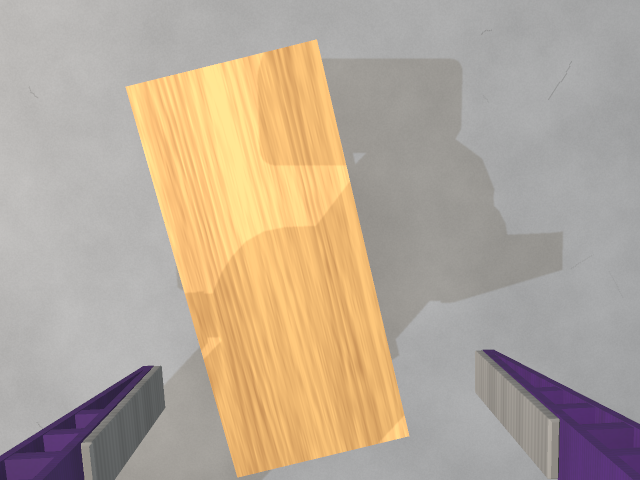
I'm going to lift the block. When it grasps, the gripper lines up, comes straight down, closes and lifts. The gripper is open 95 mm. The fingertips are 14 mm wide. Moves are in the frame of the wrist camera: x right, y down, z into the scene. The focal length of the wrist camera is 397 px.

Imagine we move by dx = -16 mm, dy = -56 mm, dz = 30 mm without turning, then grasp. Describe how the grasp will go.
It's held firmly, and lifts cleanly.

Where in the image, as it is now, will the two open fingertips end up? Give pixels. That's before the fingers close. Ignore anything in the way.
(152, 210) and (400, 200)

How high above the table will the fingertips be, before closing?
35 mm

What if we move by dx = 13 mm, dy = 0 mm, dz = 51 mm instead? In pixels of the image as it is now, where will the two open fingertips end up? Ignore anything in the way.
(239, 343) and (458, 332)

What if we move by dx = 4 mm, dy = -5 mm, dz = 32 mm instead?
(206, 342) and (452, 330)

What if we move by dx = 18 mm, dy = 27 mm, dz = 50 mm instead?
(250, 405) and (469, 394)

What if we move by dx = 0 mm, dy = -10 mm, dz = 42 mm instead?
(204, 325) and (434, 314)
